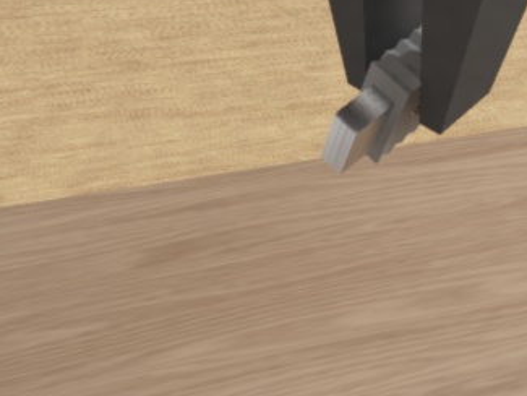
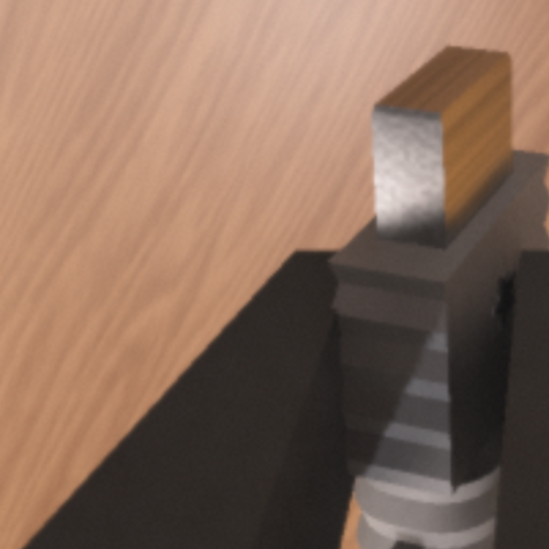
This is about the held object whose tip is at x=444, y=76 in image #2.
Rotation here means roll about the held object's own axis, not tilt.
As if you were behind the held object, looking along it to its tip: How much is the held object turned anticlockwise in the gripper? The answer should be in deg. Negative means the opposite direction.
18
